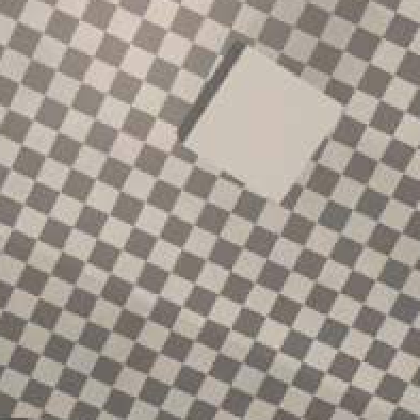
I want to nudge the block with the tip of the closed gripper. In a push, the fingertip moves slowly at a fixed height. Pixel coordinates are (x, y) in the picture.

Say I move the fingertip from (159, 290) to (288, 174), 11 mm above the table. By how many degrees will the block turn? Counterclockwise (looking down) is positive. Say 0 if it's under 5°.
27
